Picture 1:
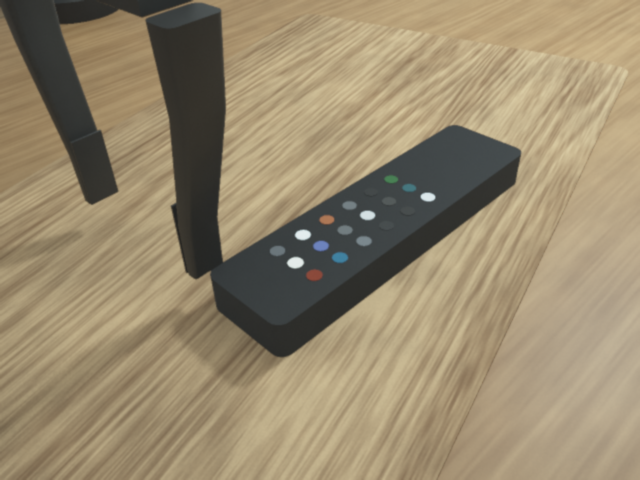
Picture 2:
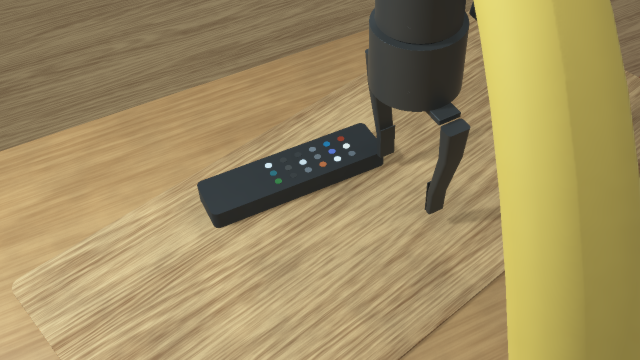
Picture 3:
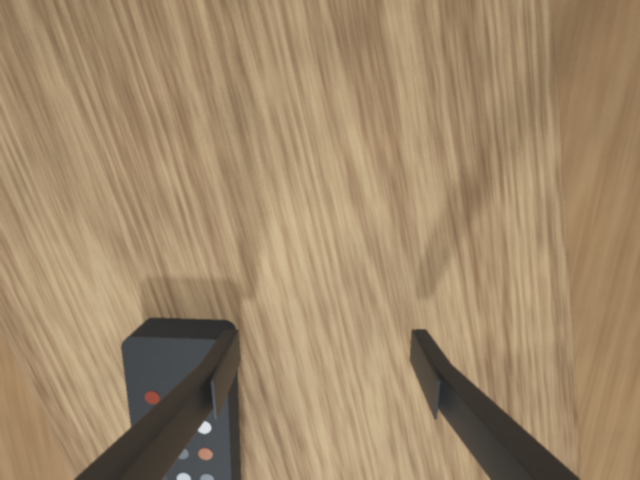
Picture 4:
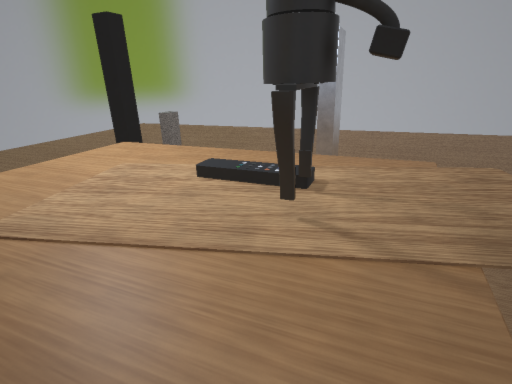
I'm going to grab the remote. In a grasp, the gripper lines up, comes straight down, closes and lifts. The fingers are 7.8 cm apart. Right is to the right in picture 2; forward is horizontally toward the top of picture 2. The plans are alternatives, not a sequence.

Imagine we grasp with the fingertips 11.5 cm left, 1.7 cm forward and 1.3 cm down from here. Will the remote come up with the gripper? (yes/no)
yes

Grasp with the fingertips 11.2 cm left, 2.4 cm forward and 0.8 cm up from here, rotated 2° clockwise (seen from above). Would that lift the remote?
No

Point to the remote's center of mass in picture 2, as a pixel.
(292, 173)

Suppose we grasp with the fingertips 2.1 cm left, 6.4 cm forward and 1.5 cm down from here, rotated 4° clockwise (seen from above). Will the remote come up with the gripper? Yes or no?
No

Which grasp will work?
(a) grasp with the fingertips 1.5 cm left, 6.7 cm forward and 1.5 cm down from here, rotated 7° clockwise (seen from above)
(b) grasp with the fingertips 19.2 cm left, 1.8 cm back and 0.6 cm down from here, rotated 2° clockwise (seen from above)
(b)

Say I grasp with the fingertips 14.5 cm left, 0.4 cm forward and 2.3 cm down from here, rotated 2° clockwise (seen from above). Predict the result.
A finger hits the table on the way in.

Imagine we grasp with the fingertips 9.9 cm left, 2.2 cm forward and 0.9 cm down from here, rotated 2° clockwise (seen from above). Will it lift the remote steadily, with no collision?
Yes

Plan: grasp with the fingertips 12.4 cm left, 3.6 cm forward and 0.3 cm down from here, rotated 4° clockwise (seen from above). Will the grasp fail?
Yes.

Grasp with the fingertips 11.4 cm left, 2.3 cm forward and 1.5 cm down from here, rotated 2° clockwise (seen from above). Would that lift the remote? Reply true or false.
true

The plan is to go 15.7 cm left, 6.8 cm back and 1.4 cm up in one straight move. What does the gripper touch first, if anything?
Nothing
